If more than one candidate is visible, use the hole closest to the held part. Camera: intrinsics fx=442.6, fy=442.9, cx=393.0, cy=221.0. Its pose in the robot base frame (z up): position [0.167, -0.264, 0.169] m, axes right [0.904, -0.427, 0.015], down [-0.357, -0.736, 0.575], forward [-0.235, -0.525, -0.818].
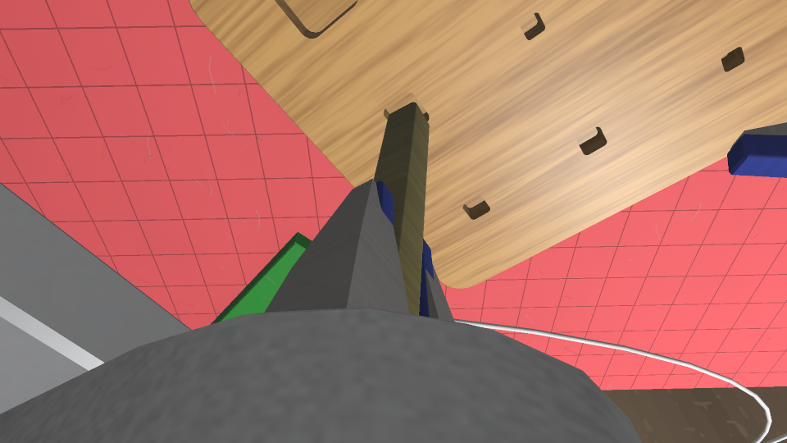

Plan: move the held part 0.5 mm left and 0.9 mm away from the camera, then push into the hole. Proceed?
No. That move goes the wrong way. Tilt the held part's rear end 6 deg right, pivoting on its tip. Twist it 5 deg counterclockwise, as seen from its rear end. Move the held part 0.5 mm left and 0.9 mm towards the camera. Then slide it straight in.
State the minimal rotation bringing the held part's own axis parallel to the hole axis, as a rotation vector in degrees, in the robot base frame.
[0, 6, 0]
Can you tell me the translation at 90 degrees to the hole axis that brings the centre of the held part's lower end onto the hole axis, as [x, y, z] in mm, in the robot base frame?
[-0.2, 1.0, 0.0]
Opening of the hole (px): (406, 115)
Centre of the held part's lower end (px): (408, 121)
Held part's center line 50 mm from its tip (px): (394, 219)
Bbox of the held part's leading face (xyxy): [386, 100, 430, 141]
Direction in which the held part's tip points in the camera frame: [0.09, -0.61, 0.79]
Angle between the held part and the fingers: 5 deg
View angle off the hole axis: 22 deg
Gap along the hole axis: 3.1 mm
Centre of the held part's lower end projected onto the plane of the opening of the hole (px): (408, 117)
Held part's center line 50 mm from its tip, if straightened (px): (418, 212)
